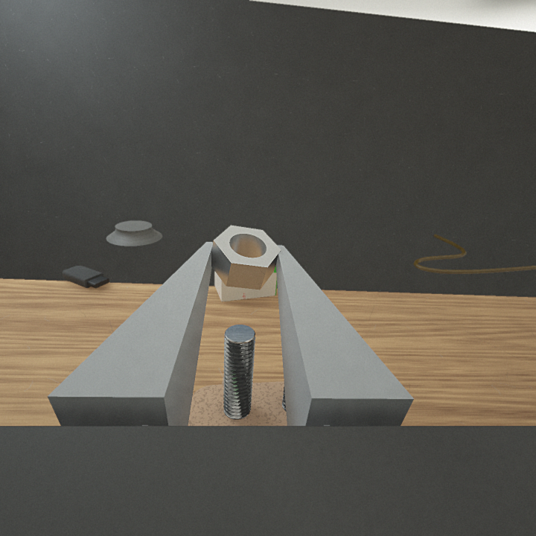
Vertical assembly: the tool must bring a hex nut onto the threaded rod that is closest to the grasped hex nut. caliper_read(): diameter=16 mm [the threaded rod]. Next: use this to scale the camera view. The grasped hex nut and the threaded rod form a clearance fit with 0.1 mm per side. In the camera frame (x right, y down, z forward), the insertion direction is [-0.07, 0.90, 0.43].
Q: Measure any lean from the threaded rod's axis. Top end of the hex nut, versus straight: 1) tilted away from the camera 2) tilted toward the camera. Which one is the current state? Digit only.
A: 2

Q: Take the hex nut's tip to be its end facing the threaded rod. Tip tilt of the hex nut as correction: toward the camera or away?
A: As correction, the tip should be tilted 17° toward the camera.

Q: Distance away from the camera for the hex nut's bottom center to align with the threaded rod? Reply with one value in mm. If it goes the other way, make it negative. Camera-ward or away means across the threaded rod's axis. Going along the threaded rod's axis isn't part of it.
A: 0.0

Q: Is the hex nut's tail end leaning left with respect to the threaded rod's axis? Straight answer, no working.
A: No

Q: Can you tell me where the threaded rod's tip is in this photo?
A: (240, 332)

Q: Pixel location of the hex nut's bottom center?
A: (242, 268)

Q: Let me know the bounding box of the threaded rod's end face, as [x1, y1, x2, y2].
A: [225, 324, 254, 341]

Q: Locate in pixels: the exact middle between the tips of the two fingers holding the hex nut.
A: (245, 248)

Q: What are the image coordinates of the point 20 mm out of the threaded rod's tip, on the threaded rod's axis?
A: (241, 298)

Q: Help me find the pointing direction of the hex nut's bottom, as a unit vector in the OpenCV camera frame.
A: [-0.25, 0.72, 0.65]

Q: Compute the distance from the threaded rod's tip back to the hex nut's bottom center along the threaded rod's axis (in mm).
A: 35.7

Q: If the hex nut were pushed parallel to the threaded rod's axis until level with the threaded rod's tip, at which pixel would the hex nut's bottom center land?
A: (239, 332)
